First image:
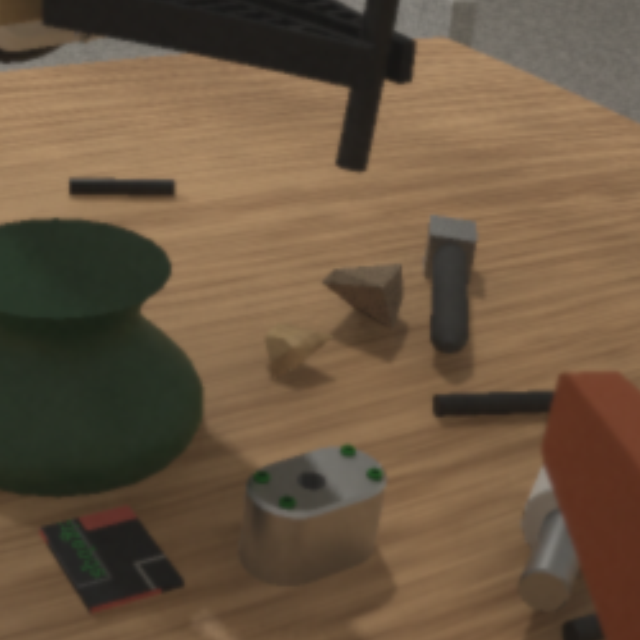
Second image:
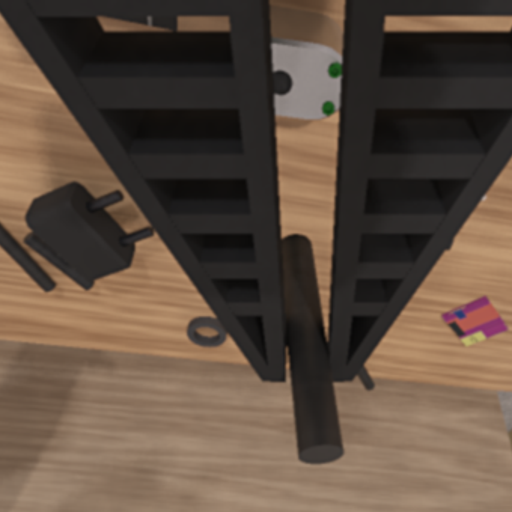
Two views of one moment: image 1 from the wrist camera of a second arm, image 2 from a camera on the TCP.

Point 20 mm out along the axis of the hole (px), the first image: [321, 409]

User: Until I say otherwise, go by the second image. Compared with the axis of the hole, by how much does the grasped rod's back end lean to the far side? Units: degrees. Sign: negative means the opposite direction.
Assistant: 1
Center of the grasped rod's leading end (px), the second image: [294, 247]
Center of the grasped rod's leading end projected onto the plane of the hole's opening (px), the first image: [312, 462]
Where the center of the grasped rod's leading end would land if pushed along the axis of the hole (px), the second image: [298, 63]
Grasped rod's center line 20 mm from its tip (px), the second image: [305, 328]

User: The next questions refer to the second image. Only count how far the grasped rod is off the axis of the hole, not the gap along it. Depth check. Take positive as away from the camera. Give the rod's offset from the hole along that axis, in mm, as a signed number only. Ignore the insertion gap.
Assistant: -6

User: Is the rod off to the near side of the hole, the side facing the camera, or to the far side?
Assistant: near
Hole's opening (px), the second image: [280, 83]
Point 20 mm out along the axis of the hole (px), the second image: [278, 120]
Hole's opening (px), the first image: [311, 480]
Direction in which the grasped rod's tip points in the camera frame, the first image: [-0.12, 0.88, 0.46]

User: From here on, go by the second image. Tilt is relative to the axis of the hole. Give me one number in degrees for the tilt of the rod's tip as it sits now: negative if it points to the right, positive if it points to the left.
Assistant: +6°
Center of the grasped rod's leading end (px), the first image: [350, 166]
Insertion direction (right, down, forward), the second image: [0.00, -0.82, 0.58]
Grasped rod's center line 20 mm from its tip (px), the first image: [368, 75]

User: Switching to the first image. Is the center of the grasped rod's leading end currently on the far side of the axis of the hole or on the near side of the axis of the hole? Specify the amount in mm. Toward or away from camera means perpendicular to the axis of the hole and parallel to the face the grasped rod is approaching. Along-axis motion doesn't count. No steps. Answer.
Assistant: Far side, 8 mm

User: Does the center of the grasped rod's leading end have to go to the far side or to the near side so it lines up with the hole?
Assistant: Near side
